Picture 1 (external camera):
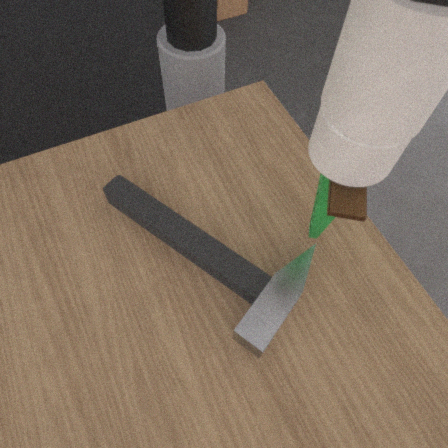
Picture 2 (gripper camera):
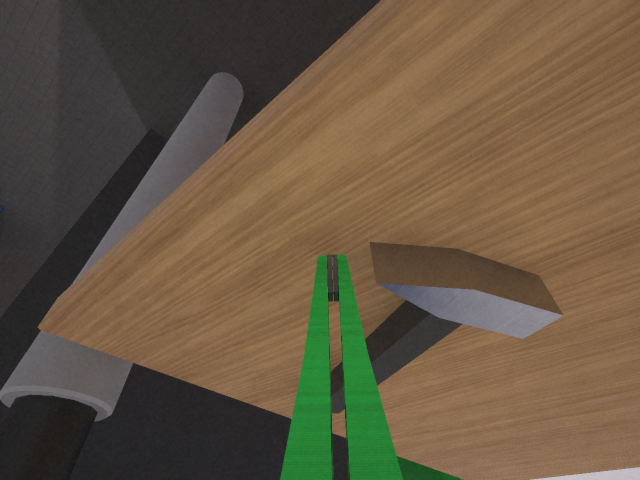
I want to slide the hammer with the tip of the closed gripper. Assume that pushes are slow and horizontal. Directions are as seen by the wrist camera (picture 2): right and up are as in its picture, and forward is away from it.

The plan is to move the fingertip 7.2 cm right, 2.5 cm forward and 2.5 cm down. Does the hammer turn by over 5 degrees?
No

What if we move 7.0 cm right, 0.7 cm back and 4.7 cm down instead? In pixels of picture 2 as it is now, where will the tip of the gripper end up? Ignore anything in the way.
[475, 355]

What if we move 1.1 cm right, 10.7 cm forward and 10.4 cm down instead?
[340, 375]

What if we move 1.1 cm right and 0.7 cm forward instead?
[351, 258]
